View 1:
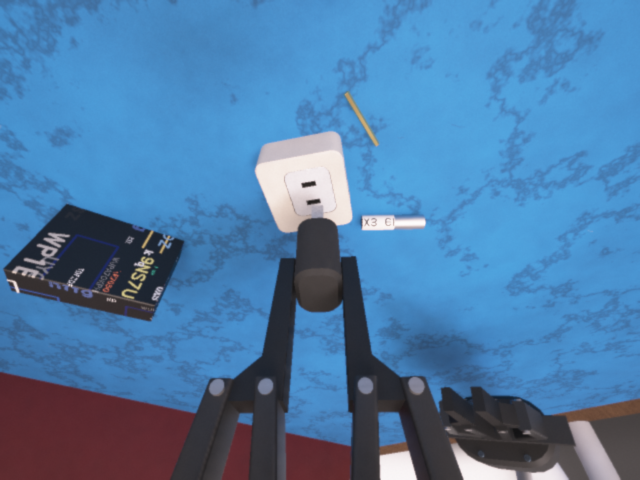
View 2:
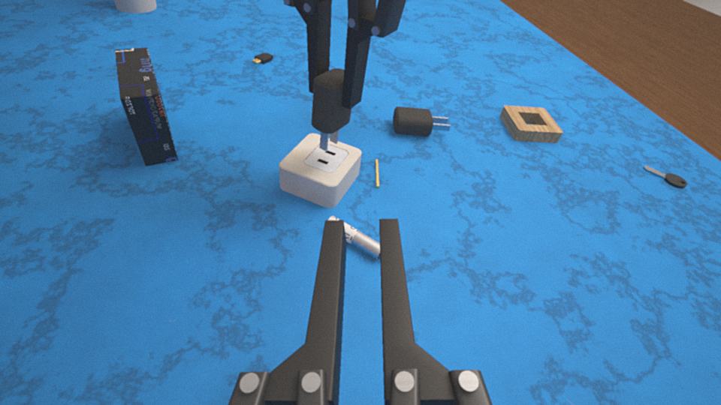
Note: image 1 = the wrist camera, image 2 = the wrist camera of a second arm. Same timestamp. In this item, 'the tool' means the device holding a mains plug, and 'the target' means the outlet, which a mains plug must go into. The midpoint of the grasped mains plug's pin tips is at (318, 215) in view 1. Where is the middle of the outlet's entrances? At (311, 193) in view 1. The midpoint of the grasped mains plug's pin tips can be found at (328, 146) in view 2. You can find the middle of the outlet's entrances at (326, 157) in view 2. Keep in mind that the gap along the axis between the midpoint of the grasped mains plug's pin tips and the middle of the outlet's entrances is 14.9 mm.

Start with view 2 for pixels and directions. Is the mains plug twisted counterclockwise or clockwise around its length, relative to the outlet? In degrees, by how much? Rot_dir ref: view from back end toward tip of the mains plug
Clockwise, 9°
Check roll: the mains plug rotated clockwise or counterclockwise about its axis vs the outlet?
Clockwise
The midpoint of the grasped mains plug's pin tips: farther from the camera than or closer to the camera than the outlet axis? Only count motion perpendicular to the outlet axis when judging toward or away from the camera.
Closer
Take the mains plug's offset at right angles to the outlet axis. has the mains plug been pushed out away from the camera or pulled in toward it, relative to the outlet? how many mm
pulled in toward the camera, 6 mm
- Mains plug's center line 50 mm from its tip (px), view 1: (318, 287)
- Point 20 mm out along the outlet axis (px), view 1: (310, 215)
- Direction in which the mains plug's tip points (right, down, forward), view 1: [-0.01, -0.68, 0.73]
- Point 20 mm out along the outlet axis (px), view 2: (327, 135)
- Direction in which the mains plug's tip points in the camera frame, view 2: [-0.15, 0.73, 0.67]
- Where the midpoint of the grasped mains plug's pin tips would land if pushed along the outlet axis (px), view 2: (327, 161)
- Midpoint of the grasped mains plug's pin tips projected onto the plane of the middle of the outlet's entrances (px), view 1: (318, 198)
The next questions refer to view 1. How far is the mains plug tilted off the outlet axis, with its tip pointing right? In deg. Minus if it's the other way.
-1
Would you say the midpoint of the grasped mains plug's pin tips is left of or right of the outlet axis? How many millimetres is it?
Right, 4 mm
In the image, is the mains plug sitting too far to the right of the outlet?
Yes
